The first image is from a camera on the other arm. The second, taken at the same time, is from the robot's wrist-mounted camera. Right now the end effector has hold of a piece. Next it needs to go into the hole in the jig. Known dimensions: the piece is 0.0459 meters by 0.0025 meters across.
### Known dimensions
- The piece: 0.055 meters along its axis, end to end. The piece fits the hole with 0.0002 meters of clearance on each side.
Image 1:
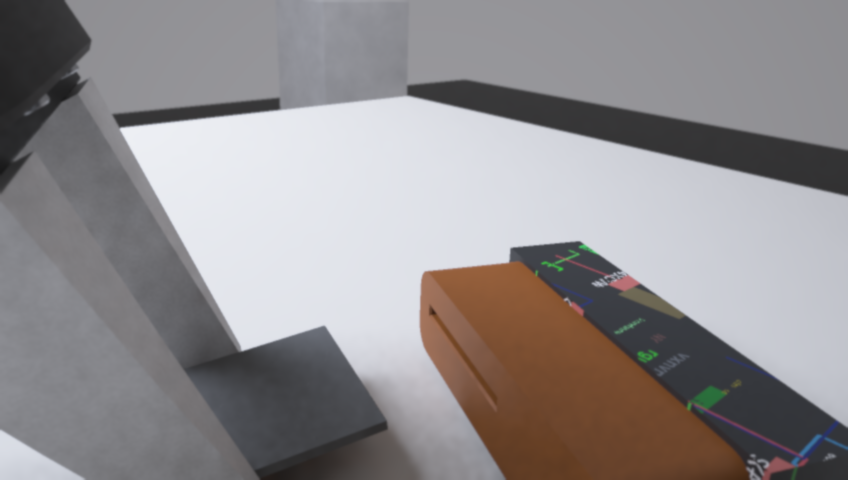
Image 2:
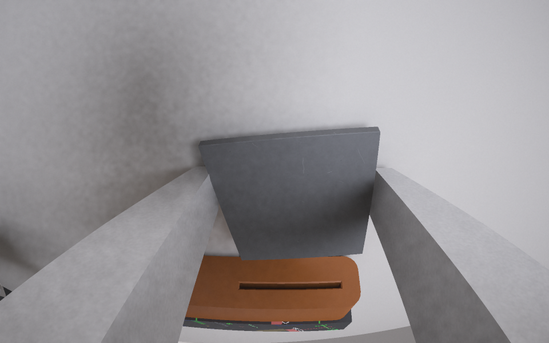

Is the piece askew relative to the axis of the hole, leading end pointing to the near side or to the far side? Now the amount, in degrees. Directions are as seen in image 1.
Far side, 1 deg
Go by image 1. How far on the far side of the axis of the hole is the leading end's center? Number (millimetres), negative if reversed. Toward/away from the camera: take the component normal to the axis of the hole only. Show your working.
Image 1: leading end at (353, 371), hole at (458, 351)
Image 2: leading end at (301, 255), hole at (290, 286)
Let g be the gap along the axis, d the offset away from image 1's camera, and s the offset downward in image 1
s ≈ 1.1 mm
In image 1 it looks 26.5 mm out along the axis: 0.94 g + 0.33 d = 26.5
In image 2 it looks 3.0 mm across the axis (right is positive): 0.78 d - 0.63 s = 3.0
Solving: g = 26.5 mm, d = 4.7 mm
Answer: 4.7
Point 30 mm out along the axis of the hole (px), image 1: (341, 368)
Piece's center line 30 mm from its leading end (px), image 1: (231, 412)
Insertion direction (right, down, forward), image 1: [0.95, -0.08, 0.30]
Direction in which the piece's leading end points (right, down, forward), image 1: [0.90, -0.25, 0.34]
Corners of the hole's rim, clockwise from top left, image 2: (239, 282), (340, 281), (341, 287), (239, 288)
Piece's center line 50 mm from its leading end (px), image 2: (289, 151)
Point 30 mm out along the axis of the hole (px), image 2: (293, 260)
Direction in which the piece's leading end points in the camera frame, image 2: [0.13, 0.73, 0.67]
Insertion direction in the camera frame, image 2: [0.01, 0.63, 0.77]
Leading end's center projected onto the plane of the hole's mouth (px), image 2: (297, 278)
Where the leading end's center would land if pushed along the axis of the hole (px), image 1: (453, 356)
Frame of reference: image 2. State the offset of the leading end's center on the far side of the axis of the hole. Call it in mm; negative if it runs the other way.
4.0
